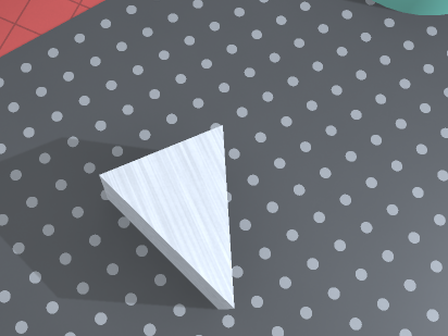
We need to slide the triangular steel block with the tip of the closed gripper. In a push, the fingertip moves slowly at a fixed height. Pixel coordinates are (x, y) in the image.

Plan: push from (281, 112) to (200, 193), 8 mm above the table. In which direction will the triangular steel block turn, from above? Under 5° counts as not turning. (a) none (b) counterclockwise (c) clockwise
b
